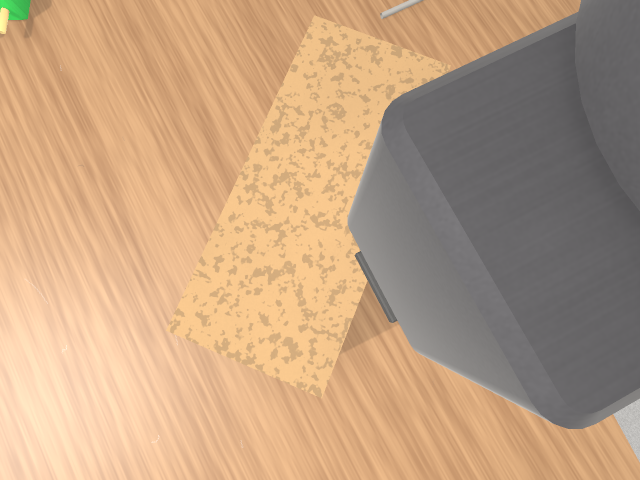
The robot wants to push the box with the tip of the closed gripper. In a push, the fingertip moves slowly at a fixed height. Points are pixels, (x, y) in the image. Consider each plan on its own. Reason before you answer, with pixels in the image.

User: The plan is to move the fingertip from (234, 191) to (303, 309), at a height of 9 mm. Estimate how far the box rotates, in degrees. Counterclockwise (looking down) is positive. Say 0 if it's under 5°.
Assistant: Center of mass: (317, 211)
Looking along the push, its line passes 35 mm right of the center of mass.
Pushing on the right turns it counterclockwise.
Answer: 36

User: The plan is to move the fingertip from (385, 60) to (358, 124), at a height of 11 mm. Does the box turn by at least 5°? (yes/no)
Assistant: Center of mass: (317, 211)
The line of the push goes through the center of mass.
That leaves almost no lever to turn it.
Answer: no
